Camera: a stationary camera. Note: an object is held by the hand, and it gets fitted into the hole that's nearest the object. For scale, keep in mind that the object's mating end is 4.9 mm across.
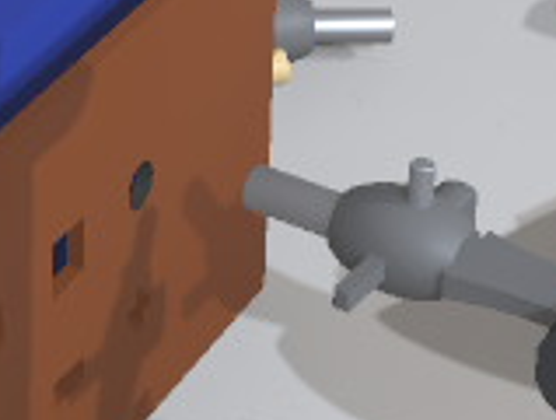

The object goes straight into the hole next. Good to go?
Not yet. Tilt the object's back end 3.8° toward the top of the picture and 4.7° to the far side, pivoting on its tip. Shift the object 3.3 mm toward the bottom of the picture and 1.3 mm to the near side. Then slide it straight in.
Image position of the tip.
[254, 186]
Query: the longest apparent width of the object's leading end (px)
47 px
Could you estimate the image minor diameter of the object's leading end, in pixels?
20 px
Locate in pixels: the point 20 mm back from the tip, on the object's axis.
[426, 249]
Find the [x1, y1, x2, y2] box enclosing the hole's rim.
[128, 160, 153, 210]
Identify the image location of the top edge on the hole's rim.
[148, 160]
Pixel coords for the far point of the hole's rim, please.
[150, 188]
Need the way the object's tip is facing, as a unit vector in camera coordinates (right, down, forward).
[-0.76, -0.29, 0.58]
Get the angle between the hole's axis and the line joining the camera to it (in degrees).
67.2°
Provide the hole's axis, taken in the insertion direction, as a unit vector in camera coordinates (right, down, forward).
[-0.82, -0.24, 0.51]
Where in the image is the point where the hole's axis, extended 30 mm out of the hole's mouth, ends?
[407, 264]
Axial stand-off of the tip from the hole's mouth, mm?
11.7 mm
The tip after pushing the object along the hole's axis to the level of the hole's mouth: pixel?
[154, 157]
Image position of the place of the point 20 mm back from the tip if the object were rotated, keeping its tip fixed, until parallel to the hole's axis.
[436, 238]
